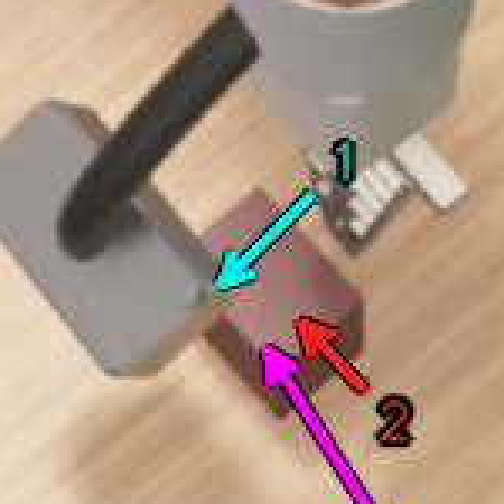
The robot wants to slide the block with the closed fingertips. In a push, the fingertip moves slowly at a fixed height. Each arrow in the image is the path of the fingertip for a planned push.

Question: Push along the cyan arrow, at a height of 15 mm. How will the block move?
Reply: It slides, and turns counterclockwise by about 25° (seen from above).
